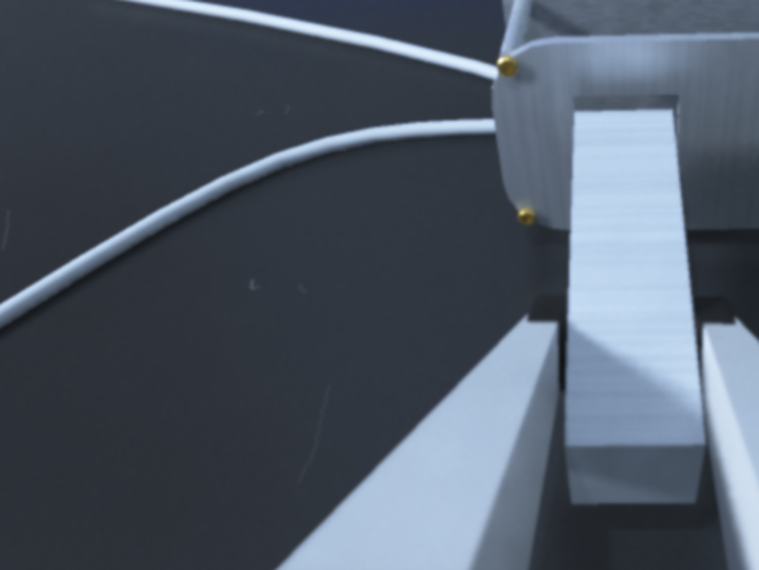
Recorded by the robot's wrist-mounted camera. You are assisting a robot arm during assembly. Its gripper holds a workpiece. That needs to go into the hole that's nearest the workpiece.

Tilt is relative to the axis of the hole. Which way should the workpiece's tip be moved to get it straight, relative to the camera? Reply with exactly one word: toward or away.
away

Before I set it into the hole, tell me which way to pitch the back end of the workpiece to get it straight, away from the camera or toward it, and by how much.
Toward the camera by 7°

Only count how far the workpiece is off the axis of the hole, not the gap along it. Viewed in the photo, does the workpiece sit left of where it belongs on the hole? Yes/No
Yes

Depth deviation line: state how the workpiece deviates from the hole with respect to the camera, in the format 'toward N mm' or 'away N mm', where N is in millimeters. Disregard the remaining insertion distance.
toward 2.8 mm

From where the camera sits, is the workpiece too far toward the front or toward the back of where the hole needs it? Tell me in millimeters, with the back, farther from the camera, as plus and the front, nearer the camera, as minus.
-2.8 mm

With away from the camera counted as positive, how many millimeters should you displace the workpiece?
2.8 mm

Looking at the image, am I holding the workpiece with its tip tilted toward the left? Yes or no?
Yes

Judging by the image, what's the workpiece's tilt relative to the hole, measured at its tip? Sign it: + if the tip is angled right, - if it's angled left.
-2°

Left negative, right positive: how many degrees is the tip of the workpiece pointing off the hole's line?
-2°
